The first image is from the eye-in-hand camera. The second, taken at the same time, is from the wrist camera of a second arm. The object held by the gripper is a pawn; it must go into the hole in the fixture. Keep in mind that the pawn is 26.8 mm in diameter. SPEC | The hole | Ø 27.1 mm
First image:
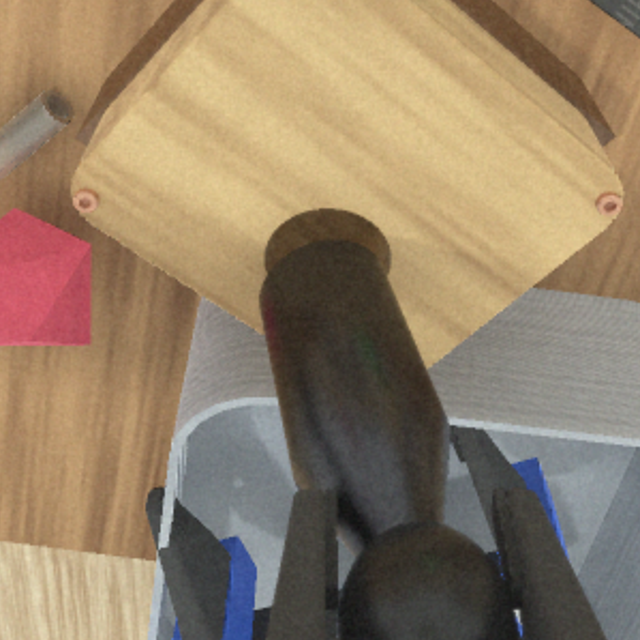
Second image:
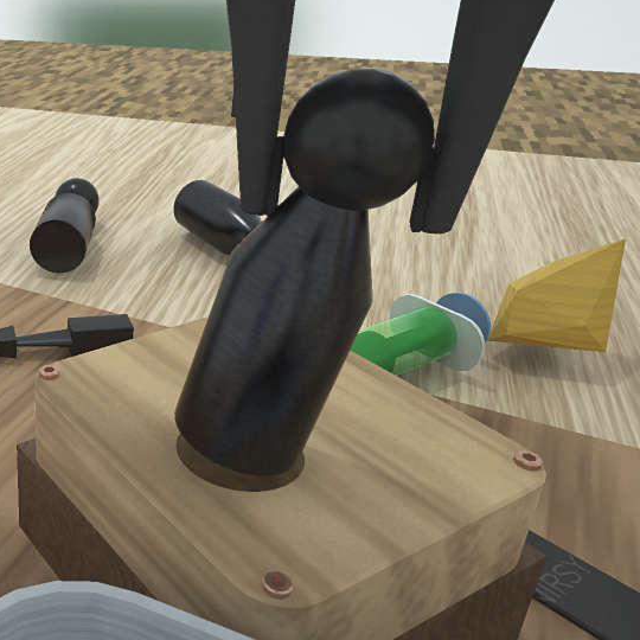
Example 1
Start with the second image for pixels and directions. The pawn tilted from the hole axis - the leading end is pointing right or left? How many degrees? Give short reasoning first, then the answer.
Leading end at (235, 432)
50 mm back along its center line: (324, 219)
If it were straight, that would be at (261, 208)
The difference has a component of 63.2 px right
At about 5.76 px/mm, that's 63.2 / 5.76 = 11.0 mm
Its rear end leans asin(11.0 / 50) = 13° that way, so its leading end points left
Answer: Left, 13 degrees

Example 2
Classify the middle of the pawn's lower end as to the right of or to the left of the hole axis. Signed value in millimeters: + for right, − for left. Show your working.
Leading end at (235, 432), hole at (239, 450)
Gap along the axis ≈ 6.2 mm
Pushed straight in, it lands at (233, 456)
Its miss has a component of 5.5 px left
Scale that way ≈ 4.82 px/mm
Offset = 5.5 / 4.82 = 1.1 mm
Answer: -1.1

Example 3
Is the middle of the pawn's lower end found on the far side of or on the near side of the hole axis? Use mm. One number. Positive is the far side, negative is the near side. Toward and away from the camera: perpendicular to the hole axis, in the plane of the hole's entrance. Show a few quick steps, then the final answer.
The second image: leading end at (235, 432), hole at (239, 450)
The first image: leading end at (323, 291), hole at (327, 260)
Let g be the gap along the axis, d the offset away from the second image's camera, and s the offset to the right in the second image
s ≈ -1.1 mm
In the second image it looks 3.5 mm out along the axis: 0.81 g + 0.59 d = 3.5
In the first image it looks 6.1 mm out along the axis: 0.66 g - 0.75 d - 0.05 s = 6.1
Solving: g = 6.2 mm, d = -2.6 mm
Answer: -2.6
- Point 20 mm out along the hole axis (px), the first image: (327, 333)
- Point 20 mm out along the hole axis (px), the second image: (248, 371)
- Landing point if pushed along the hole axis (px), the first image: (323, 270)

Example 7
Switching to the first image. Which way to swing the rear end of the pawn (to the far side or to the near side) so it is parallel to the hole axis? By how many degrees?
Far side, 1 degree

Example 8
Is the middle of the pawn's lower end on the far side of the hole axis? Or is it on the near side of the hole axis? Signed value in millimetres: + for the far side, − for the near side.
2.6
